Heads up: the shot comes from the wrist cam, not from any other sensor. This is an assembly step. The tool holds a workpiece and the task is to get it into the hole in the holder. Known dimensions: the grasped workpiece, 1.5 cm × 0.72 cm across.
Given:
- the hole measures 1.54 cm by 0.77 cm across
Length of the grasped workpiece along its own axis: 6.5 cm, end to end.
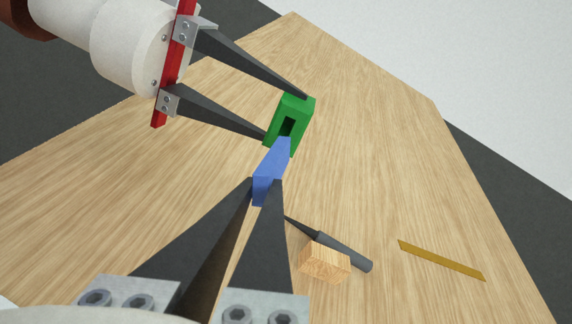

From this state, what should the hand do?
Swing the workpiece's back end 4 degrees to the right and 5 degrees further from the camera, pivoting on its leading end. Turn it 20 degrees clockwise, as seen from its back end. Move the workpiece 3 mm to the left and 4 mm nearer to the camera. Then slide it straight in.
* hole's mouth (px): (286, 127)
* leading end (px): (284, 148)
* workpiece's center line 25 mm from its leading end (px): (277, 161)
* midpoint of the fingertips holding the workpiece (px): (265, 181)
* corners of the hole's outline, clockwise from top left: (285, 115), (296, 120), (287, 139), (277, 135)
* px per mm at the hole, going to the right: 1.5
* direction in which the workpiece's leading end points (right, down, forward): [0.15, -0.32, 0.94]
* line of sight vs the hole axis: 20 degrees
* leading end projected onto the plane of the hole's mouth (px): (289, 133)
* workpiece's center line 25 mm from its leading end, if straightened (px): (278, 166)
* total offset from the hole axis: 5 mm
